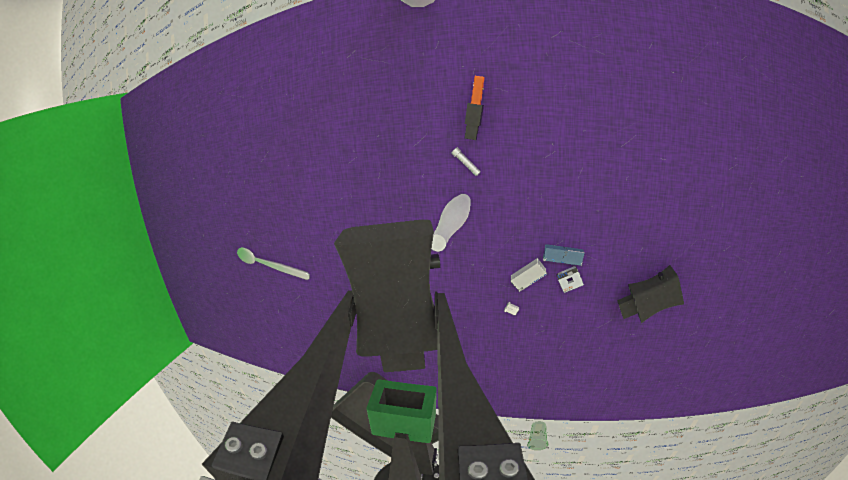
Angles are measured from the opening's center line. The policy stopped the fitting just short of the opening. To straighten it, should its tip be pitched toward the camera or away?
Its tip should be pitched away from the camera.
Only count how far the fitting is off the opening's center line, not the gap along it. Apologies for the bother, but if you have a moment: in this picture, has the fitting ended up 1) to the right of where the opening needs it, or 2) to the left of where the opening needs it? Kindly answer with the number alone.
1
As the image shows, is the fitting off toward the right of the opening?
Yes
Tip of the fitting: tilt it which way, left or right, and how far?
4° to the left
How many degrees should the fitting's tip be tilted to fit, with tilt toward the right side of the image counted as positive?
-4°
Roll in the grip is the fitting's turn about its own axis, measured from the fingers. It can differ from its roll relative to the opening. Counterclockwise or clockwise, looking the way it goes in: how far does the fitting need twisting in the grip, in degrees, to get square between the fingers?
clockwise, 3 degrees
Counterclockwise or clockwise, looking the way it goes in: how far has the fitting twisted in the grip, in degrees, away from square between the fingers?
counterclockwise, 3 degrees
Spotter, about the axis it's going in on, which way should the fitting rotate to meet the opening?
Clockwise
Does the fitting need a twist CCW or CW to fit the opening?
It needs a 12° twist CW.
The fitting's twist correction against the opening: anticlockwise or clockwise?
The twist correction is clockwise.
